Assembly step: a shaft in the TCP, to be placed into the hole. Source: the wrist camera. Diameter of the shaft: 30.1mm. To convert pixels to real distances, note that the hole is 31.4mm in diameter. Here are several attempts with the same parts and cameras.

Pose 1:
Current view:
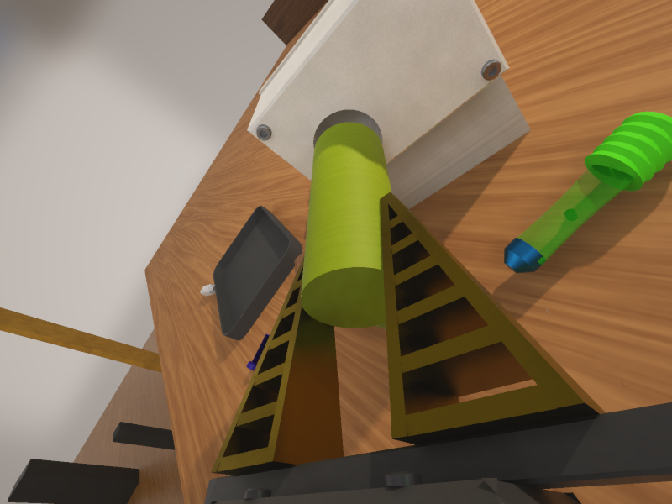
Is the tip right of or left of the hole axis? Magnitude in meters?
0.0000 m

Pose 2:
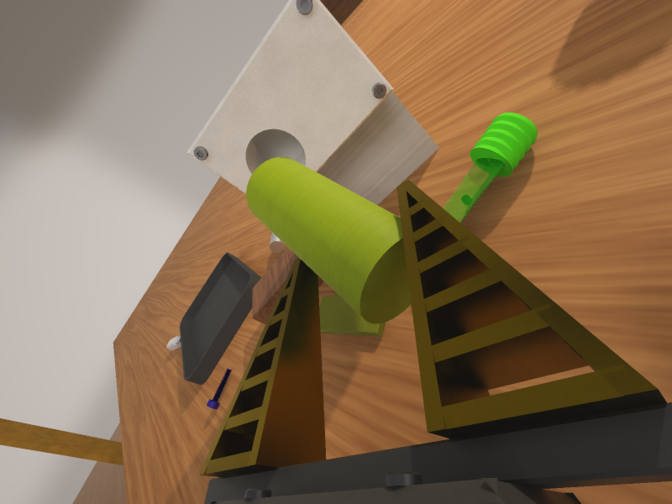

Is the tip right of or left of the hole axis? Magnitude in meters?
right, 0.0032 m

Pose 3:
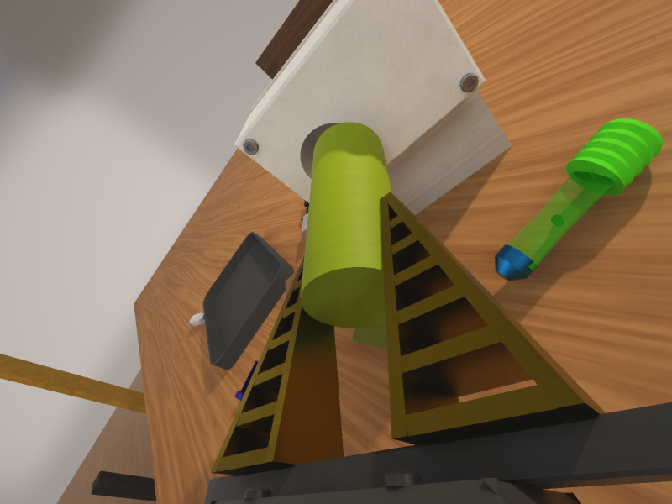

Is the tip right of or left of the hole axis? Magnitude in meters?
right, 0.0063 m

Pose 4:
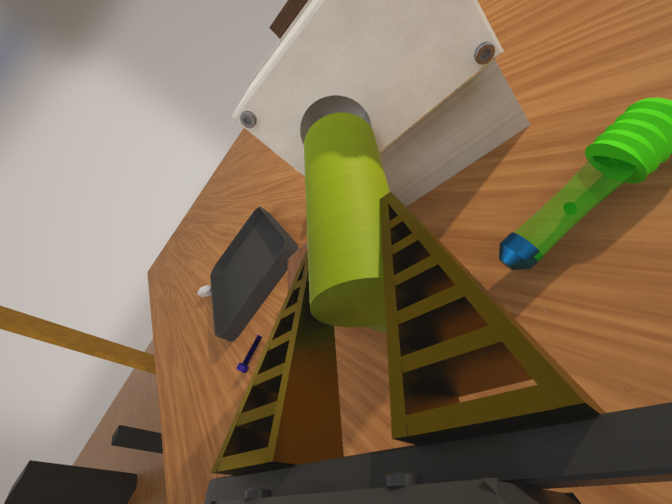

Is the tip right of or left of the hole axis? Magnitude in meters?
right, 0.0018 m

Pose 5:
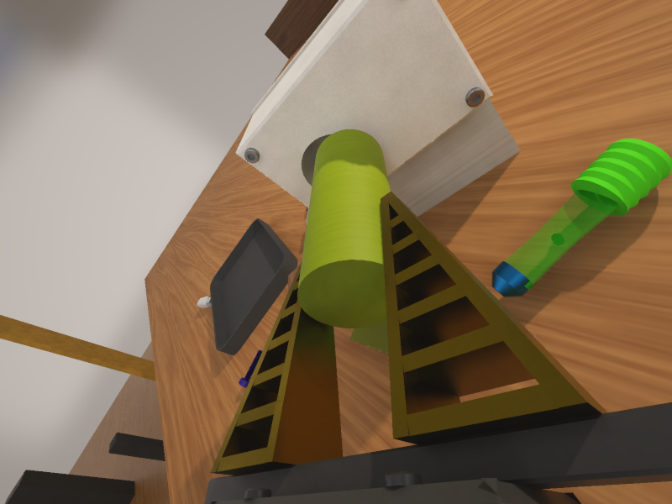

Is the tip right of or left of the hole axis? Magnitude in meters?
right, 0.0062 m

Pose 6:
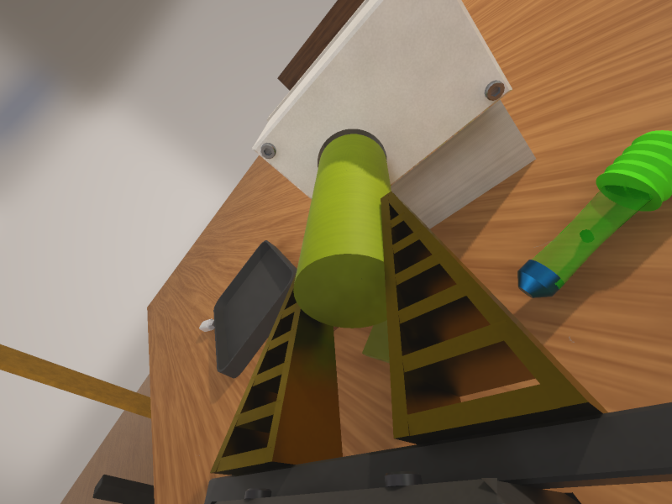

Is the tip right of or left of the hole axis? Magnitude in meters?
right, 0.0003 m
